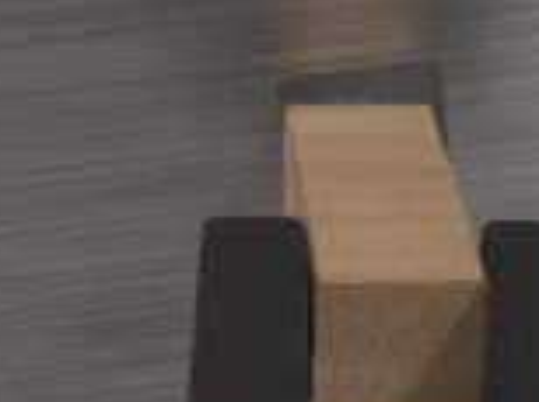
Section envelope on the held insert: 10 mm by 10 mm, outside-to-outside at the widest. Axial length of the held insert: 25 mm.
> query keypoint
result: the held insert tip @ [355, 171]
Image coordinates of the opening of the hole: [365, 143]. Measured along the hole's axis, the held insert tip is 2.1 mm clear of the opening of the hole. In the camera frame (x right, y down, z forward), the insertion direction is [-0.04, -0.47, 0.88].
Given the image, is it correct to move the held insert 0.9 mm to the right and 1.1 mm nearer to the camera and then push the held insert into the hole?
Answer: Not yet. Swing the held insert's tail end 2° to the left, pivoting on its tip. Turn it 8° anticlockwise, as seen from its tail end. Then make that move, and push it straight in.
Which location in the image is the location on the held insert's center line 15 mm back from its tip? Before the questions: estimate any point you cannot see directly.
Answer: [379, 273]
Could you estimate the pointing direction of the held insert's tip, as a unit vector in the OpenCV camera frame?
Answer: [-0.08, -0.47, 0.88]
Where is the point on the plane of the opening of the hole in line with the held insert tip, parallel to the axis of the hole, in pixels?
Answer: [354, 158]
